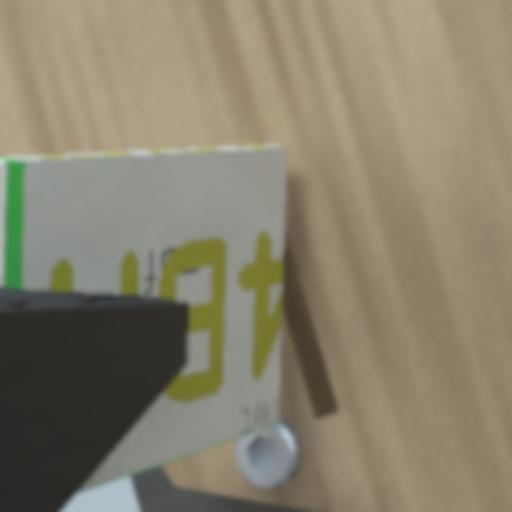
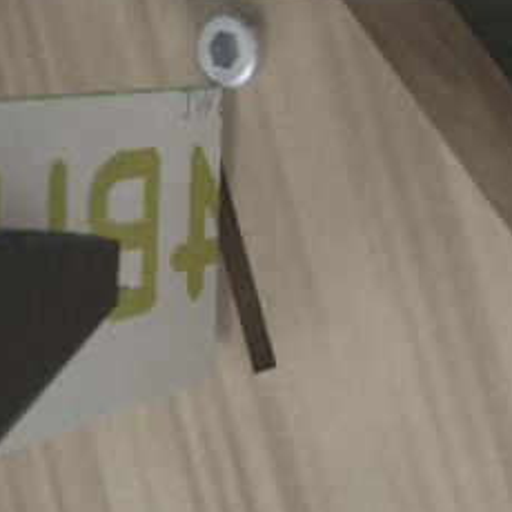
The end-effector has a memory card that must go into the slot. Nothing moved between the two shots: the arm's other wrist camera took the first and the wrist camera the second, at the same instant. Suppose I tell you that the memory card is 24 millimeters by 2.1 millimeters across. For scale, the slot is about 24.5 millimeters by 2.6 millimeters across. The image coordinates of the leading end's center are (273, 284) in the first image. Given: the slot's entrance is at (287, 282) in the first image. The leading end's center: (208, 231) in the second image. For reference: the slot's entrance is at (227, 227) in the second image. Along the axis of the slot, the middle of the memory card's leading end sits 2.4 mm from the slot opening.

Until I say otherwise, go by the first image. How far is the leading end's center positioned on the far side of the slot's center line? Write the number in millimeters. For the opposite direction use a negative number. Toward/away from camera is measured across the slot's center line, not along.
0.0
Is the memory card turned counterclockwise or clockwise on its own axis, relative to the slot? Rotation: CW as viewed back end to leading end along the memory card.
clockwise
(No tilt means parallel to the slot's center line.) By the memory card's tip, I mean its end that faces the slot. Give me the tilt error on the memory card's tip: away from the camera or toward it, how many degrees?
Toward the camera, 5°
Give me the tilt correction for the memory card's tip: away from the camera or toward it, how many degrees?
Away from the camera, 5°
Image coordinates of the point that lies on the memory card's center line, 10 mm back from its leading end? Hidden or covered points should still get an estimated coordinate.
(199, 299)
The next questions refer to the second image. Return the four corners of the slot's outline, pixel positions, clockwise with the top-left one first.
(179, 92), (200, 83), (277, 367), (254, 374)
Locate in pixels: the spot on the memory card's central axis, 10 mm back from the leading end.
(130, 248)
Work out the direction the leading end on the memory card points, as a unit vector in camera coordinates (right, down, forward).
[0.42, -0.02, 0.91]
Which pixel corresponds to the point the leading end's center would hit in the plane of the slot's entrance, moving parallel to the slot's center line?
(227, 228)
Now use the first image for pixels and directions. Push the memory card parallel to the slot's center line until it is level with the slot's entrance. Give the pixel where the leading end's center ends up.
(287, 281)
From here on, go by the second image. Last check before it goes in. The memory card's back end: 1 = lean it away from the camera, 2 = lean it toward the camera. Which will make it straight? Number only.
1
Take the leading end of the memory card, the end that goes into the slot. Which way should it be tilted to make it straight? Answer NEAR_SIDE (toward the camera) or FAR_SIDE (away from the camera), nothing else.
NEAR_SIDE
